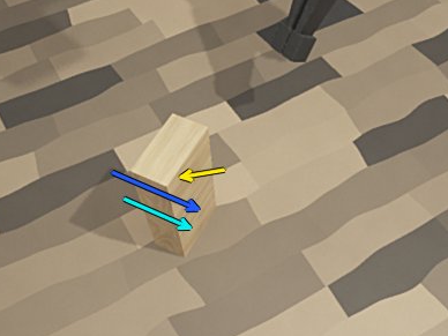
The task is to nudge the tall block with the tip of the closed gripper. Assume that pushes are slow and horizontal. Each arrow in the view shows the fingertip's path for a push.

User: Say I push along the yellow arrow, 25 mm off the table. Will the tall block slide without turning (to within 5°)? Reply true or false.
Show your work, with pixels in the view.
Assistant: The push goes from [223, 170] to [181, 176].
In the view, it goes mostly left.
The center of mass is at [179, 191]. Projected to the push's height, it's at [182, 205].
The push's line passes above the center of mass.
Pushing left, above the center of mass, turns it counterclockwise.
Answer: false
